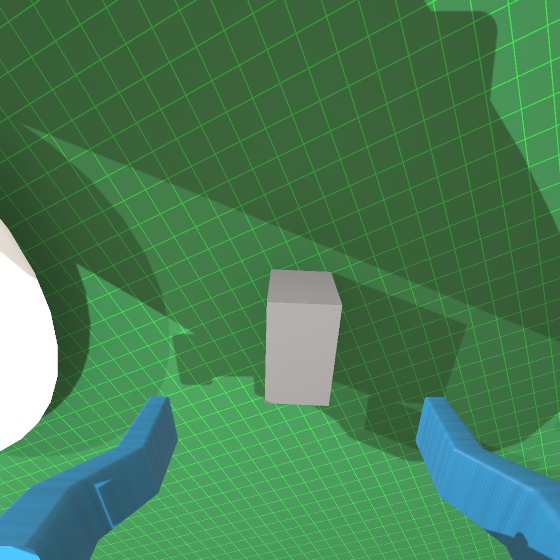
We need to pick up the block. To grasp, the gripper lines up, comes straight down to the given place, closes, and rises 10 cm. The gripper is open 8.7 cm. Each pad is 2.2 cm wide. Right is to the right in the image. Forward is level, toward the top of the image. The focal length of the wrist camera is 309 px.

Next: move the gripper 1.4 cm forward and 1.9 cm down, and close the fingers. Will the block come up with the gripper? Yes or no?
Yes
